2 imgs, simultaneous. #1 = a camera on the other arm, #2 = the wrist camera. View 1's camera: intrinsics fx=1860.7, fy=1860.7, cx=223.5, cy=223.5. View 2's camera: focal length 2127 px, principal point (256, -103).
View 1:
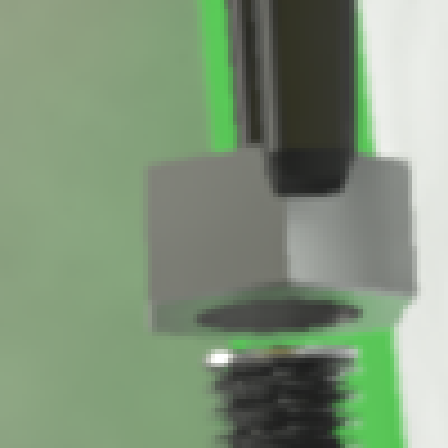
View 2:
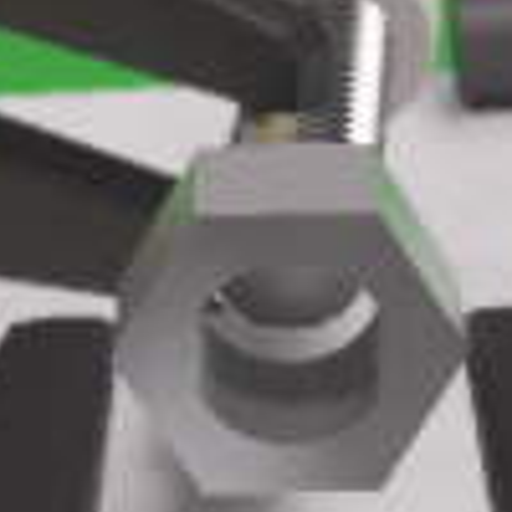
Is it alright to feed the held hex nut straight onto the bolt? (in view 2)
No. Tilt the held hex nut's tail end 5.2 degrees left, pivoting on its leading end. Then guide it straight on.
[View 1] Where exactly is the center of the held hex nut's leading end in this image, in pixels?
(278, 316)
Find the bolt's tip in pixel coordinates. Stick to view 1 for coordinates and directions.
(280, 352)
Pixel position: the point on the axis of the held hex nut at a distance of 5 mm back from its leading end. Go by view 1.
(276, 250)
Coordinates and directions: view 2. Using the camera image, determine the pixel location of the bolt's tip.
(287, 257)
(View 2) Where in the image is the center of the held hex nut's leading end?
(287, 276)
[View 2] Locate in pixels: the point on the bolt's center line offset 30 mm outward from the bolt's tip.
(244, 501)
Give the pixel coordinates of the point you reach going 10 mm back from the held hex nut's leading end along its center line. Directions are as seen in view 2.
(289, 354)
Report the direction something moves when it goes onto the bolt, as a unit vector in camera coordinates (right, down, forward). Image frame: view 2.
[0.09, -0.27, 0.96]
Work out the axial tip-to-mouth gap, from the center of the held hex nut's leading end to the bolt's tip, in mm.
2.7 mm
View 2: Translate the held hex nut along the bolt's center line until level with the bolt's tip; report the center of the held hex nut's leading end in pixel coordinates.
(290, 259)
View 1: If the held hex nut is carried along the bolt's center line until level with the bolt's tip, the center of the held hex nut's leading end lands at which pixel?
(281, 352)
